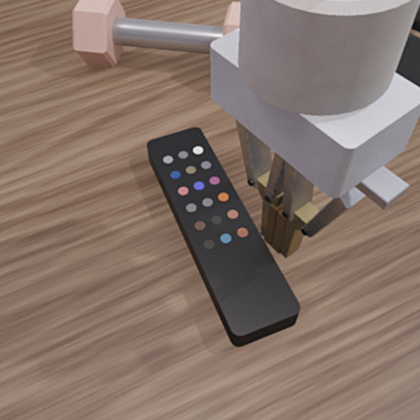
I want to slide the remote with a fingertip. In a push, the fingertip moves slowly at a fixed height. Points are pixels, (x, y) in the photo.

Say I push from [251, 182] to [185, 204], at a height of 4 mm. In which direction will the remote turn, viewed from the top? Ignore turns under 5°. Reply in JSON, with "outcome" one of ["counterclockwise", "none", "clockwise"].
{"outcome": "counterclockwise"}

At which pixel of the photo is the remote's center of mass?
[214, 223]
